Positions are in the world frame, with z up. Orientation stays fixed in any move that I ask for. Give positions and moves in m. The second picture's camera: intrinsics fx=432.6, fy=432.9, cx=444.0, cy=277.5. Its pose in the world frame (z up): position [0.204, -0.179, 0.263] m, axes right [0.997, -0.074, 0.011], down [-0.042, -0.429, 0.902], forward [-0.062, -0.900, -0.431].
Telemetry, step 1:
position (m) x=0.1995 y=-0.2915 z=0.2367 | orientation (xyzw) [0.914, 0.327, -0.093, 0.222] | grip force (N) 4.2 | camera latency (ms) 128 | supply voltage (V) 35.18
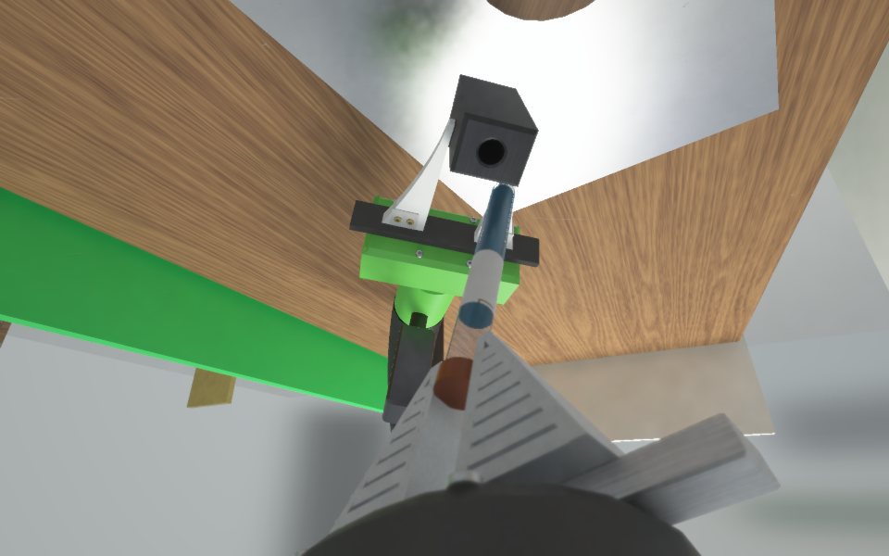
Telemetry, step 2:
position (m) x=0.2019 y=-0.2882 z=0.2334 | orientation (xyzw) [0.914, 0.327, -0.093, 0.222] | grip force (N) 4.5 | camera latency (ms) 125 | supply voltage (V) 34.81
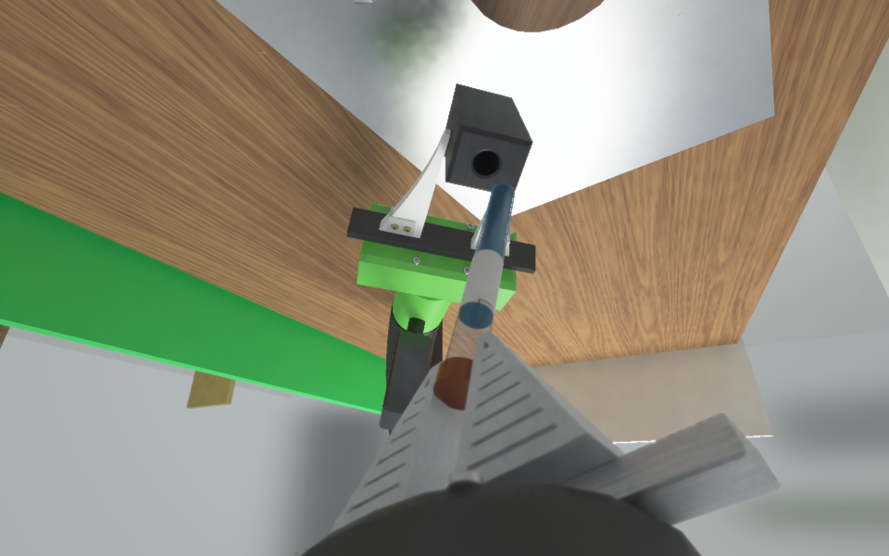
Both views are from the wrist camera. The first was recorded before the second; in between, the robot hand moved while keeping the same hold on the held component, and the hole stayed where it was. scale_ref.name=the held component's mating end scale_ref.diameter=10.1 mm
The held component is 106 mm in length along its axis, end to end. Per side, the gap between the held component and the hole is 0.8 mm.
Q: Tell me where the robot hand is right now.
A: x=0.2019 y=-0.2882 z=0.2334
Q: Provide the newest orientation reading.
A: [0.914, 0.327, -0.093, 0.222]
